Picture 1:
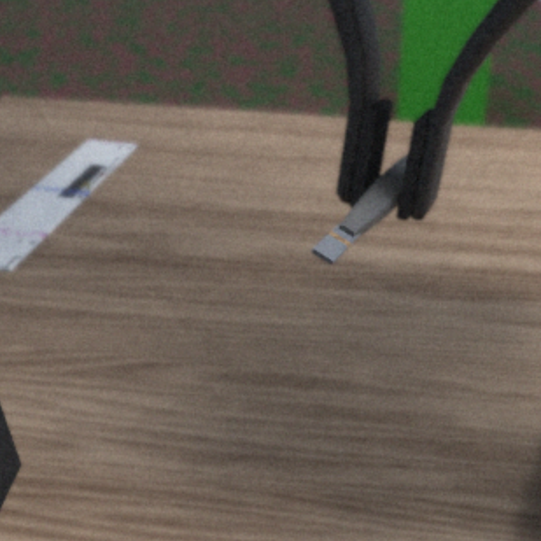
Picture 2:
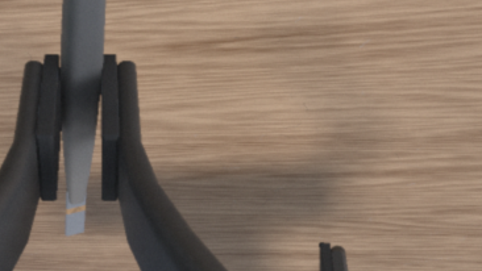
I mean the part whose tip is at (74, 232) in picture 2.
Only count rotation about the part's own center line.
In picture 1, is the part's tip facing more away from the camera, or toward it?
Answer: toward
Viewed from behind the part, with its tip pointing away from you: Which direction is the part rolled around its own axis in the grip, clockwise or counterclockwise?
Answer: counterclockwise
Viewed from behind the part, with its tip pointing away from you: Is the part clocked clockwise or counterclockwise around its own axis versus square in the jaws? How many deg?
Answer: counterclockwise, 18°
